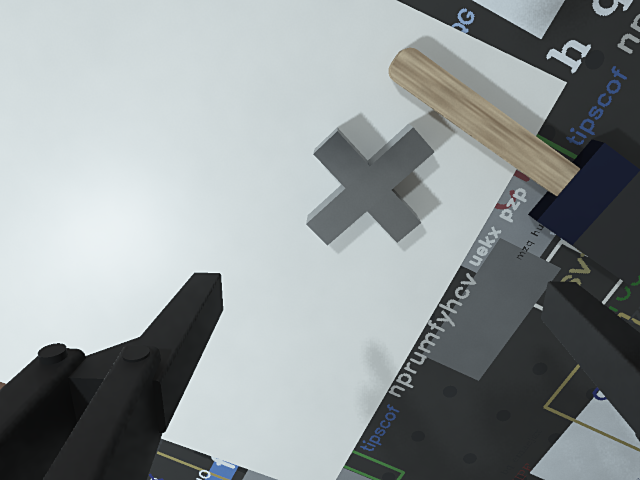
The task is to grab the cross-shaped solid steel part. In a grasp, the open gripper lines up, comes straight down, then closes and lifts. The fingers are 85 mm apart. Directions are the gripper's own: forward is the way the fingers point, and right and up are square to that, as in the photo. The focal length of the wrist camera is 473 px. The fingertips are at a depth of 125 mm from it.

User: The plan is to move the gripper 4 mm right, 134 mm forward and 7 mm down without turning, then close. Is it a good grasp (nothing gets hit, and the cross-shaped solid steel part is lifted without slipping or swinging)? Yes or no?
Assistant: No

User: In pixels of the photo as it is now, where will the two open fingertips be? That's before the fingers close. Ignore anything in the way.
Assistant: (285, 193) and (445, 196)

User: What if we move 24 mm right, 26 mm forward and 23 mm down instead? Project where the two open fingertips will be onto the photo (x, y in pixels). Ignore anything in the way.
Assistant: (314, 321) and (572, 329)

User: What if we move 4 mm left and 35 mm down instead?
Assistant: (215, 399) and (508, 408)

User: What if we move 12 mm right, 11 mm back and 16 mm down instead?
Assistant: (261, 369) and (596, 379)

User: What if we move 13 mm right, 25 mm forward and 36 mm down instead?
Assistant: (282, 356) and (533, 363)

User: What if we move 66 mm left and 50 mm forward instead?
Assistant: (76, 228) and (306, 233)

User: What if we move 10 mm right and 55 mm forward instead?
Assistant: (282, 228) and (510, 233)

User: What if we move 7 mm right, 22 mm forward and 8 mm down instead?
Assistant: (262, 285) and (534, 292)
